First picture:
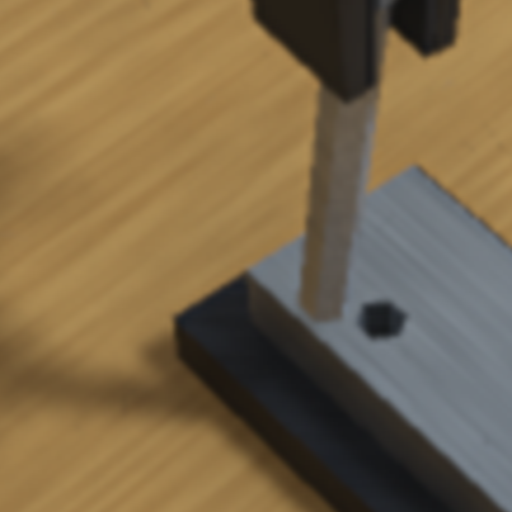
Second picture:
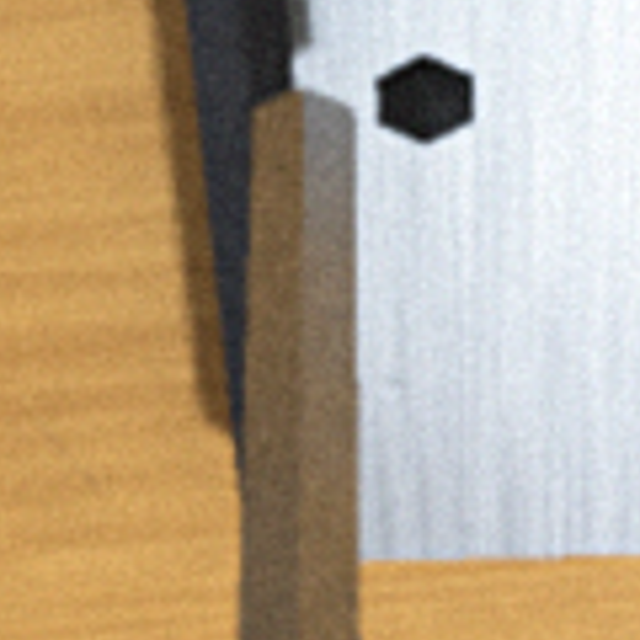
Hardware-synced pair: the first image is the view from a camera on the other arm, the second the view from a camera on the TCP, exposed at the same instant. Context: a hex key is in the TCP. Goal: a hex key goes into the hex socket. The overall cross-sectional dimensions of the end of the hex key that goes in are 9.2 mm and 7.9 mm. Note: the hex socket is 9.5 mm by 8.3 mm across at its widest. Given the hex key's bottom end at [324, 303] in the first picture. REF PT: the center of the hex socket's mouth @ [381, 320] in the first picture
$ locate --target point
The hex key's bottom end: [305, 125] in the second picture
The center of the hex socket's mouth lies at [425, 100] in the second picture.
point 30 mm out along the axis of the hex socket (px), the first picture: [382, 198]
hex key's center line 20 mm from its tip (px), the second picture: [303, 311]
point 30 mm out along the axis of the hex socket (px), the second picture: [430, 339]
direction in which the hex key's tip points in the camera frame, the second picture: [-0.02, -0.73, 0.68]
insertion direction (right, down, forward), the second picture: [0.00, -0.64, 0.77]
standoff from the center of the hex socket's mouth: 8 mm
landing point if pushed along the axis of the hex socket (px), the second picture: [308, 66]
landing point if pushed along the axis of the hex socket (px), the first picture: [325, 334]

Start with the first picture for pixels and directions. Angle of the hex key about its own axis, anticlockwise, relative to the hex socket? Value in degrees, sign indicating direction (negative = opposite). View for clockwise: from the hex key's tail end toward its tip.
-2

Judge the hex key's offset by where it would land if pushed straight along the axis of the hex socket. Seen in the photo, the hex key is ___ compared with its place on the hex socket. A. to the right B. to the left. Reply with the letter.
B

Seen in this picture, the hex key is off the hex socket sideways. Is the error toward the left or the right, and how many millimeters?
Toward the left, 10 mm

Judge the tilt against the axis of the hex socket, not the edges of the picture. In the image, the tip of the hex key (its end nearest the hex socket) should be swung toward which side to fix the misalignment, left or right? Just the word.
right

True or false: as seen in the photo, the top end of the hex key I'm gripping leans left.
False

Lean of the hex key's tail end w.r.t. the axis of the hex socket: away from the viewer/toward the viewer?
toward

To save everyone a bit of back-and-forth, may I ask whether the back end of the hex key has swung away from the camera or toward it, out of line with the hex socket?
Toward

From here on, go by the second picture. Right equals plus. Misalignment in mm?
-10 mm

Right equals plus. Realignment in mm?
10 mm
